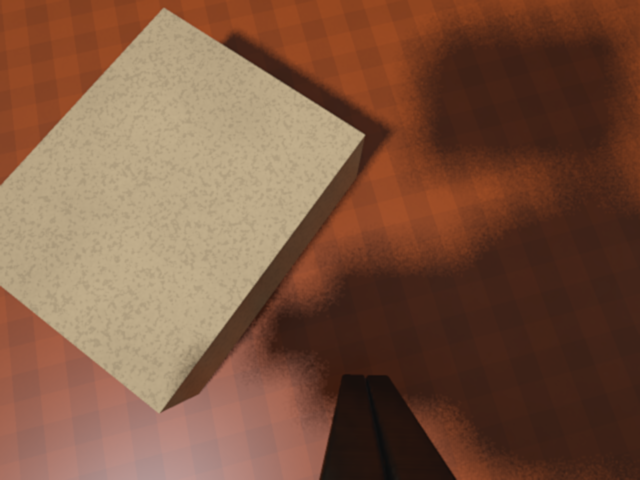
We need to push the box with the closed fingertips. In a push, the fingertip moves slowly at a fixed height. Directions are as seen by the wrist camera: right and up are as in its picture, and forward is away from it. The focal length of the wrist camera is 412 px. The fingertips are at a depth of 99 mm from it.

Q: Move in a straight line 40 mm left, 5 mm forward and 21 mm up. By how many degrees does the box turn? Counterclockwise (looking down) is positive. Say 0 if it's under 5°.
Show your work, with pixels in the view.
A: The push goes from (364, 390) to (202, 298).
In the view, it goes mostly left.
The center of mass is at (181, 205).
The push's line passes below the center of mass.
Pushing left, below the center of mass, turns it clockwise.
Answer: -13

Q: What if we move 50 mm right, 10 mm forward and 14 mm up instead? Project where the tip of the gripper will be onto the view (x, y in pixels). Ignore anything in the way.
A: (549, 322)
